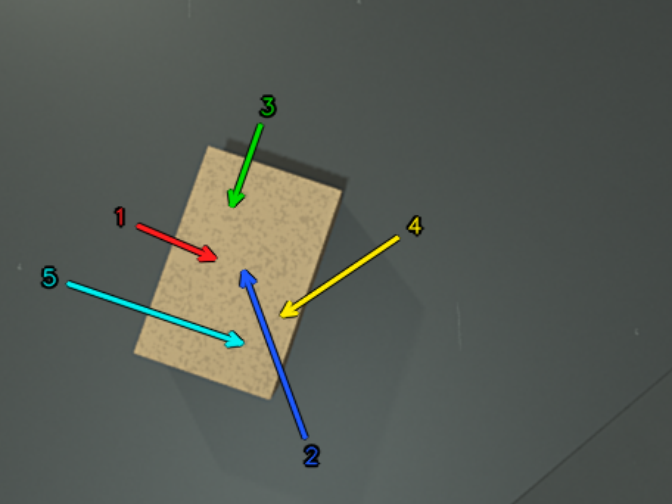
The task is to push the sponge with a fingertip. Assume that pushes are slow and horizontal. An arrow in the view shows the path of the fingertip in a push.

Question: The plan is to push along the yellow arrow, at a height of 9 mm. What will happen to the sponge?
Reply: It slides, and turns clockwise by about 15° (seen from above).

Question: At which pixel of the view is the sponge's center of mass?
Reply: (244, 272)

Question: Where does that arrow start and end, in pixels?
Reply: From (397, 237) to (283, 314)
